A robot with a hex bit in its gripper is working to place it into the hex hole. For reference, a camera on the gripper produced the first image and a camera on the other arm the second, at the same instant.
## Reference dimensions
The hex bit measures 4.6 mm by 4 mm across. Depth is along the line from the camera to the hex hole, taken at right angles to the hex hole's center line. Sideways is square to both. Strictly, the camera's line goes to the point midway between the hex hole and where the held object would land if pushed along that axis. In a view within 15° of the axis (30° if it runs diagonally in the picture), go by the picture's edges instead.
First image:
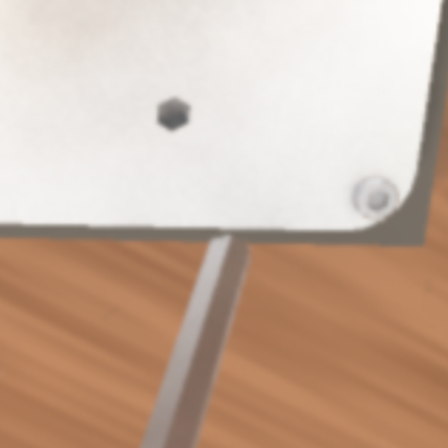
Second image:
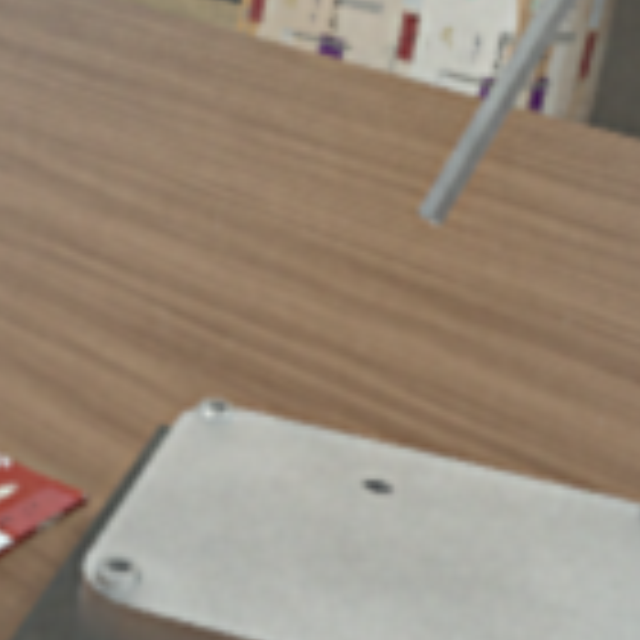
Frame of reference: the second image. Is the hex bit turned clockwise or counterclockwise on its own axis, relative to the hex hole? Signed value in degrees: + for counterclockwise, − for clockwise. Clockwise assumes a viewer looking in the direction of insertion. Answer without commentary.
1

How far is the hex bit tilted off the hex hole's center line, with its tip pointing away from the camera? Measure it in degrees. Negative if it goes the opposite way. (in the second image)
-13

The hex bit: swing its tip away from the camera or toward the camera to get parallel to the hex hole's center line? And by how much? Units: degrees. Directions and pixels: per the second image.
Away, 13 degrees

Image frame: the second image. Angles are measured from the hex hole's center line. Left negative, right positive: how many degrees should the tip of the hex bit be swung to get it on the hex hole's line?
20°

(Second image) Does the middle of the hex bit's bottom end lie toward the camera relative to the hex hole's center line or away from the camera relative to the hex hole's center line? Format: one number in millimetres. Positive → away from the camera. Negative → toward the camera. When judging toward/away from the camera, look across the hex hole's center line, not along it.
1

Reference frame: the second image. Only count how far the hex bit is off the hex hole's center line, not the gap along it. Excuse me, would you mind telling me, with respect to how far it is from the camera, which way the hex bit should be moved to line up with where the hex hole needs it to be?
Nearer the camera
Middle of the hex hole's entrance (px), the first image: (173, 114)
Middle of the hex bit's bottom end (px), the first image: (230, 251)
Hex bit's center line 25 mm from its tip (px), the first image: (177, 419)
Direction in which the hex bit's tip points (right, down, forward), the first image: [0.33, -0.50, 0.80]
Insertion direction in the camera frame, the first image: [0.00, -0.32, 0.95]
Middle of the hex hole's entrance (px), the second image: (378, 486)
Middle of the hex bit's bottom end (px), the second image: (428, 220)
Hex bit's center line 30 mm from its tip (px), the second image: (531, 46)
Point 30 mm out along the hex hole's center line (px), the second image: (411, 310)
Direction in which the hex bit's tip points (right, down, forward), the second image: [-0.49, 0.86, 0.11]
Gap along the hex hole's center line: 44 mm
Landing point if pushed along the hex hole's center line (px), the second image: (377, 484)
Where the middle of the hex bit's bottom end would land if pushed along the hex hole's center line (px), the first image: (173, 119)
